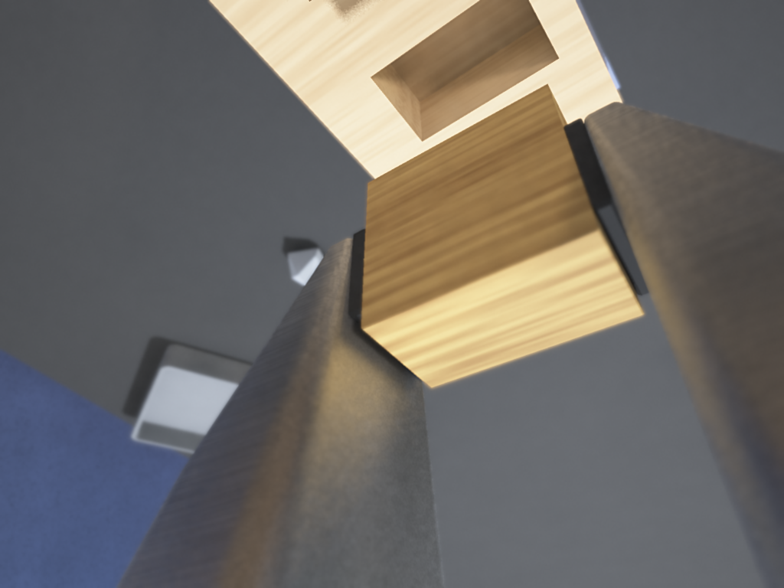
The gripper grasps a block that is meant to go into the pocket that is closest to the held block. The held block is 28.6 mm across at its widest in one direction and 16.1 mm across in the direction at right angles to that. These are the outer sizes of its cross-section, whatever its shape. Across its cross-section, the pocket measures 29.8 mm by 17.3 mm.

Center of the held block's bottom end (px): (477, 175)
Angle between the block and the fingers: 0°
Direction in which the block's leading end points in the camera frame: [0.00, -0.75, 0.66]
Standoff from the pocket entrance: 31 mm
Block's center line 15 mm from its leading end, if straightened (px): (488, 245)
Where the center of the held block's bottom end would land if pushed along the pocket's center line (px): (460, 72)
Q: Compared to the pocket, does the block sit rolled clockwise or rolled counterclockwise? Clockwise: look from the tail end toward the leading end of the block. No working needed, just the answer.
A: Clockwise
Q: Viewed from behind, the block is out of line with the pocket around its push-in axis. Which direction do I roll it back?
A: Counterclockwise
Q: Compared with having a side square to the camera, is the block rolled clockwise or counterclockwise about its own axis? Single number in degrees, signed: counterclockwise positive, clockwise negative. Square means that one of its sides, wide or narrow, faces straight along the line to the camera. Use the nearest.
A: 20
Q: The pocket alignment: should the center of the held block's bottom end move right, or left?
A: Right
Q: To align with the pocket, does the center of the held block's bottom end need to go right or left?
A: Right
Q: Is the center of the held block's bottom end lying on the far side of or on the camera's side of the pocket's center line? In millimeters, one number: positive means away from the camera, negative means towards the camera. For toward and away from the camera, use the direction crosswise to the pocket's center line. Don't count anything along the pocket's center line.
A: 1
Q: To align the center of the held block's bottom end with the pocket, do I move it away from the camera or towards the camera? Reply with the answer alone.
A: Towards
